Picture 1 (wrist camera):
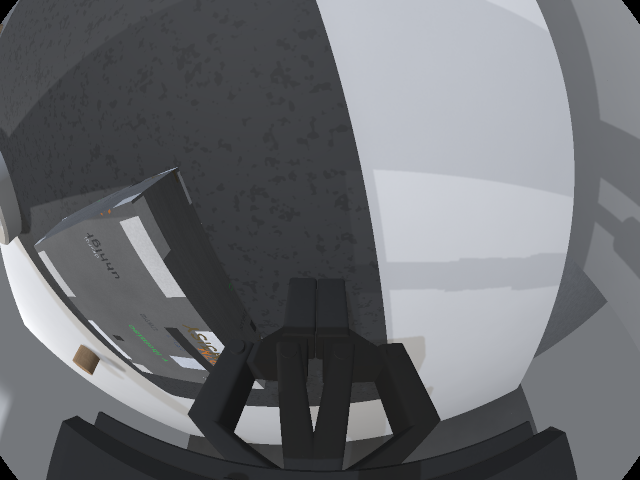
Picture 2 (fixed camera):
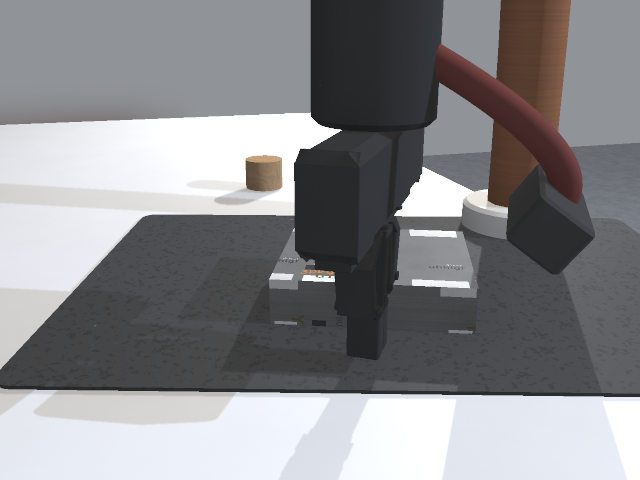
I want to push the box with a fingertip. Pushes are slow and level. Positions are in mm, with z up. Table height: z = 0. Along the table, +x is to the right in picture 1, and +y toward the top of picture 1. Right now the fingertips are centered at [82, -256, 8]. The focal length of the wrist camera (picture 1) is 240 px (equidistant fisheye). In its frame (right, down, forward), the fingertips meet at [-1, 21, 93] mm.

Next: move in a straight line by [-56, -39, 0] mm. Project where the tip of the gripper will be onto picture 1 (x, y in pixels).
[214, 335]

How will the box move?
It slides, and turns clockwise by about 20° (seen from above).

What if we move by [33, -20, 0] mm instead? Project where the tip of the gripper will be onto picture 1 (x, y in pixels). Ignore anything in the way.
[387, 320]

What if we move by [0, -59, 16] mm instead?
[317, 386]

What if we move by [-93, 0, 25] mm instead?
[106, 316]

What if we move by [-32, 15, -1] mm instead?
[230, 259]

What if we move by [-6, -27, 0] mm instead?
[304, 329]
